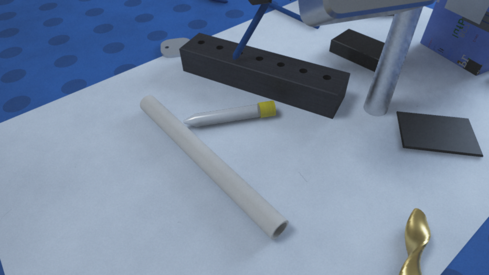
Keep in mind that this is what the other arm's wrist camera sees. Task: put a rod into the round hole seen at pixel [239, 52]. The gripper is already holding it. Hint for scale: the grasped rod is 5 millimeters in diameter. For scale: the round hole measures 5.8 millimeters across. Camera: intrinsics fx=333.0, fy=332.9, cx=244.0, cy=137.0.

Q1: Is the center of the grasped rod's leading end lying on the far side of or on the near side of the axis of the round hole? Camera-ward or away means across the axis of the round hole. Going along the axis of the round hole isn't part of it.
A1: near side
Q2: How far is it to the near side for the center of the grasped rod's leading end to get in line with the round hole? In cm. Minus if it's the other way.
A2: -1.13
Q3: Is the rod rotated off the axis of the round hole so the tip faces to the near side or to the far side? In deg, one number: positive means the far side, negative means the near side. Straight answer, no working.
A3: -9.5
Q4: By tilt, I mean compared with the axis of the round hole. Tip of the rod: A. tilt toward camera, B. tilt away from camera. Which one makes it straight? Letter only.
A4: B
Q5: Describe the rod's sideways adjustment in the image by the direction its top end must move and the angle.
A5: Left, 31.5°
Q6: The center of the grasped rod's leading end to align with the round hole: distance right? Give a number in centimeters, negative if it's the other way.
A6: 0.42
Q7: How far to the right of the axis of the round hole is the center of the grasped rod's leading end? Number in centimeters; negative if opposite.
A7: -0.42
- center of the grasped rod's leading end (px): (233,59)
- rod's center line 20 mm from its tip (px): (247,35)
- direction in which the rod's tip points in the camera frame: [-0.49, 0.71, 0.50]
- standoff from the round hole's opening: 0.19 cm
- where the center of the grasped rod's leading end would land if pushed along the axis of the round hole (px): (233,61)
